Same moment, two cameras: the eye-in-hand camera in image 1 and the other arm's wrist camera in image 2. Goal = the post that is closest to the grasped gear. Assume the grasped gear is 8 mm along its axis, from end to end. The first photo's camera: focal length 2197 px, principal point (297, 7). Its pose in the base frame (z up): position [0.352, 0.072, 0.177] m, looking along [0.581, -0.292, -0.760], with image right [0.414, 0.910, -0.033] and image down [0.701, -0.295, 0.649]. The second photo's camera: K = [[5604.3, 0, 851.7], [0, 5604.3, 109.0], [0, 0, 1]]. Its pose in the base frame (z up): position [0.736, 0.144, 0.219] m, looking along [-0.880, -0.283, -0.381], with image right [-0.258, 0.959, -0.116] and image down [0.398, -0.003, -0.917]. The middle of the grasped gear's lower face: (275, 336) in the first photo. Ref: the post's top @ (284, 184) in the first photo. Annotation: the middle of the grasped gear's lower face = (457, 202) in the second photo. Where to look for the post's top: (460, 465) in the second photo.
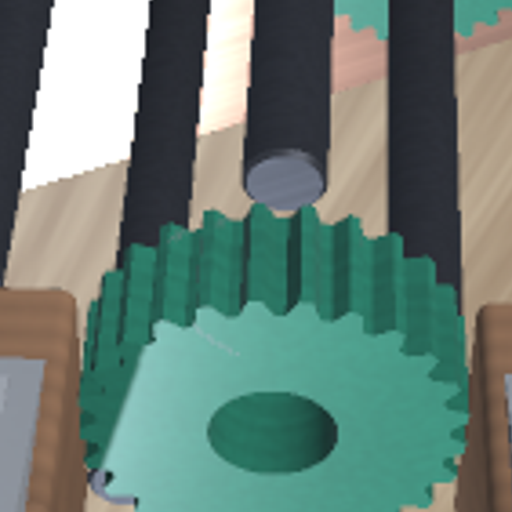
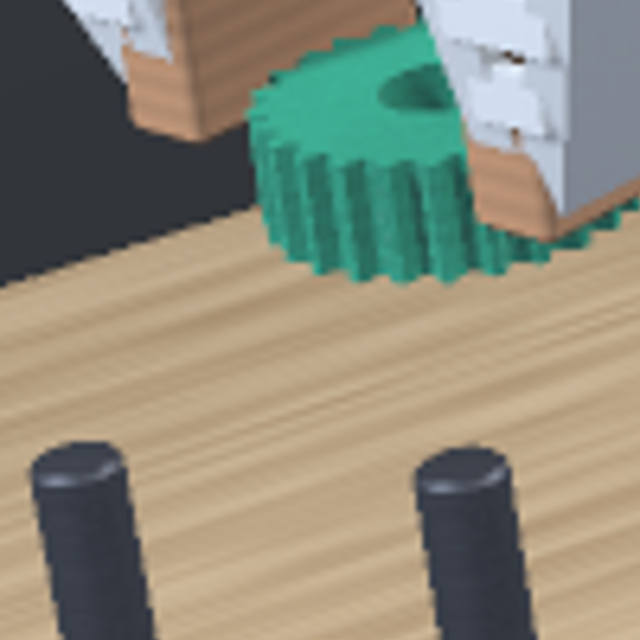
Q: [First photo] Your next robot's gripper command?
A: Shift the grasped gear 3 mm to the far side. Then guide it straight on.
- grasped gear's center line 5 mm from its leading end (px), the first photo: (273, 399)
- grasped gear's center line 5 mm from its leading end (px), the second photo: (447, 126)
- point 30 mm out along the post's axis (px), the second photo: (388, 13)
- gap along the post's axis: 16 mm
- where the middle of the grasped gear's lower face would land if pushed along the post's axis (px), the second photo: (495, 444)
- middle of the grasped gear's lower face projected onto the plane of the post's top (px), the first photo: (285, 151)
